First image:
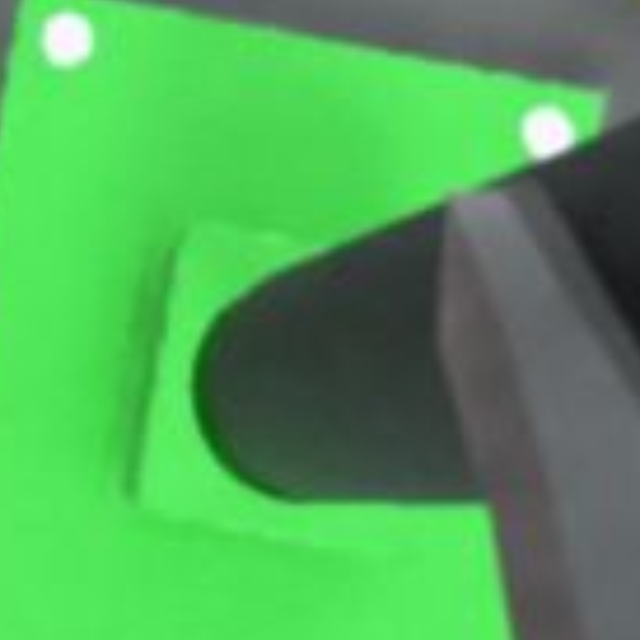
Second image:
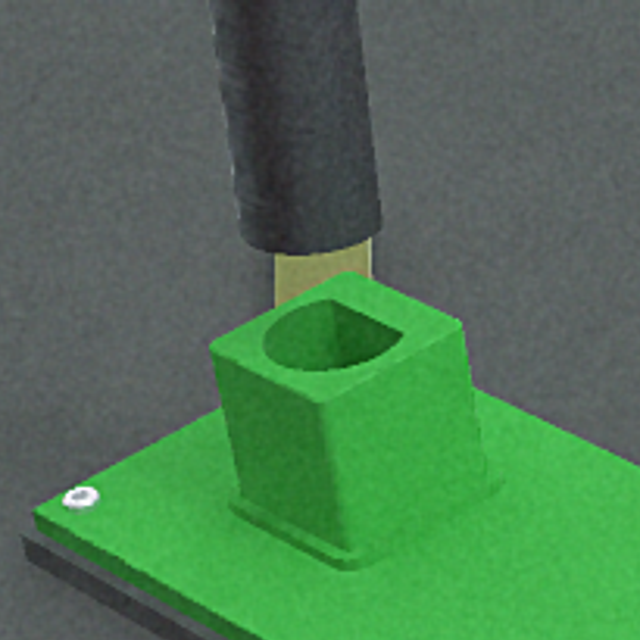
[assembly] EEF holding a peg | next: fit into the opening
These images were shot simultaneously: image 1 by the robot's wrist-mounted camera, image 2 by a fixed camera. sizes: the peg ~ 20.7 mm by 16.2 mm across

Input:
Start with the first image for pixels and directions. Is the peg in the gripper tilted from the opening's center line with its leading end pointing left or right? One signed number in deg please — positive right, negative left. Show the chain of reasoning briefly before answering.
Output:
Leading end at (328, 380)
50 mm back along its center line: (502, 346)
If it were straight, that would be at (434, 345)
The difference has a component of 68.8 px right
At about 15.16 px/mm, that's 68.8 / 15.16 = 4.5 mm
Its rear end leans asin(4.5 / 50) = 5° that way, so its leading end points left
Final answer: -5
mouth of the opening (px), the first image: (302, 389)
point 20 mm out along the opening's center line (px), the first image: (332, 378)
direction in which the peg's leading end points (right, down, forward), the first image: [-0.10, 0.23, 0.97]
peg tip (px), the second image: (313, 224)
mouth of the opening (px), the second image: (334, 333)
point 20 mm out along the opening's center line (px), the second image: (310, 209)
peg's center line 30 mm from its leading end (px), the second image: (287, 22)
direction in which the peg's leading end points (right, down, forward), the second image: [0.07, 0.84, 0.55]
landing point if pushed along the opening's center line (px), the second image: (334, 333)
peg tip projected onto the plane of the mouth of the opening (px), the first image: (302, 389)
